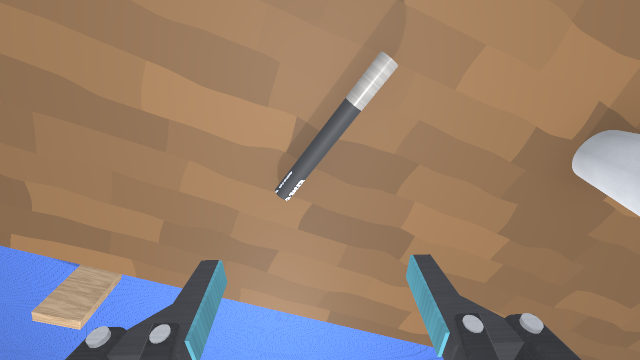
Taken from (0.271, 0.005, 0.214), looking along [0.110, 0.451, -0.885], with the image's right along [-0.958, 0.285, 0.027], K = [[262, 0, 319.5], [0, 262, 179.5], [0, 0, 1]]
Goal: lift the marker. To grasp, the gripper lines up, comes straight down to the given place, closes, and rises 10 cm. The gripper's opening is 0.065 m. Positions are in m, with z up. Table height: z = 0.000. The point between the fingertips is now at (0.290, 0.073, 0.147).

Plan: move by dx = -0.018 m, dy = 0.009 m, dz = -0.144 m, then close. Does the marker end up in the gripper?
Yes
